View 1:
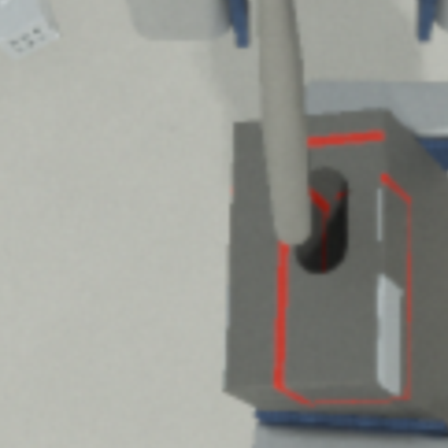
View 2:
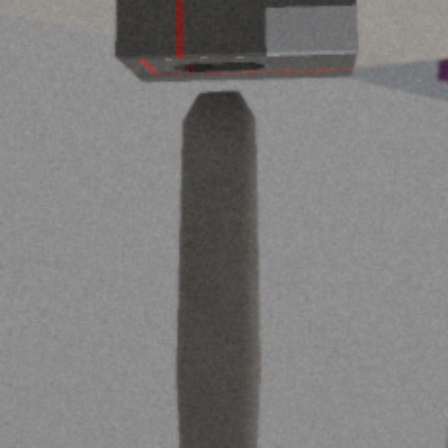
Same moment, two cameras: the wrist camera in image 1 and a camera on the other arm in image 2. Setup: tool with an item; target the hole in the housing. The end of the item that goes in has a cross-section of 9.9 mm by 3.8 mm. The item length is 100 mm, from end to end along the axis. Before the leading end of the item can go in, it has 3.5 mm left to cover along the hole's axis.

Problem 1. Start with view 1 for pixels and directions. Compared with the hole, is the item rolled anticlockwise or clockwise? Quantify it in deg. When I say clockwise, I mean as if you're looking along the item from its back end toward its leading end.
anticlockwise, 3 deg
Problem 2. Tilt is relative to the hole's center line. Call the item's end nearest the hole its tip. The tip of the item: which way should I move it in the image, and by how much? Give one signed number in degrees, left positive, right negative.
-19°
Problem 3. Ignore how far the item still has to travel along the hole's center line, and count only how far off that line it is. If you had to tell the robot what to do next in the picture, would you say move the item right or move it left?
I'd say move it right.
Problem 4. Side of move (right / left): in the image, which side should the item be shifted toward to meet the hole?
Right
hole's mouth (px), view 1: x=321, y=220
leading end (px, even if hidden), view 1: x=293, y=210
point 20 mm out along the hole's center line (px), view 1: x=252, y=163
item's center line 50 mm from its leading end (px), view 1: x=277, y=41
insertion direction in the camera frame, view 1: [0.30, 0.29, 0.91]
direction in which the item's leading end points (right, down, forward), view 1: [-0.04, 0.28, 0.96]
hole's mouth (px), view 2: x=219, y=67
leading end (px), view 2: x=219, y=95
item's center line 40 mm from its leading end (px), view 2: x=218, y=403
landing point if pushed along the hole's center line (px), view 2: x=219, y=69
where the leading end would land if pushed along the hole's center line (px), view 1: x=304, y=219
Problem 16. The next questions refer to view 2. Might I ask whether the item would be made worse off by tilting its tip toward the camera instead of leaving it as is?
No
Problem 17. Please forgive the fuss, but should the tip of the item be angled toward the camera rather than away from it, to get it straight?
Yes
